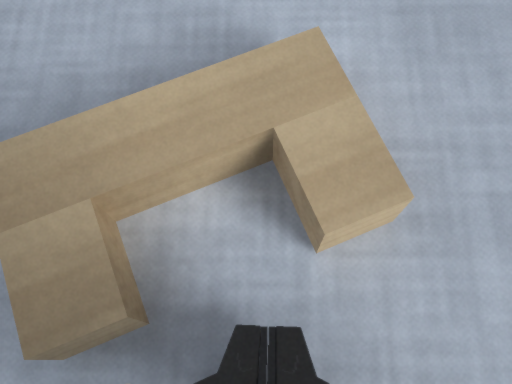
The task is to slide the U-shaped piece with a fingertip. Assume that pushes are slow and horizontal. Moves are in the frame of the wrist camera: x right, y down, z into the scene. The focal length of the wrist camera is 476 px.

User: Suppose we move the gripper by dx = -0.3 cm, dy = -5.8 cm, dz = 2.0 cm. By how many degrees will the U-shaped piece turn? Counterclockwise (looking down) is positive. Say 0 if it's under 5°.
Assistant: 21
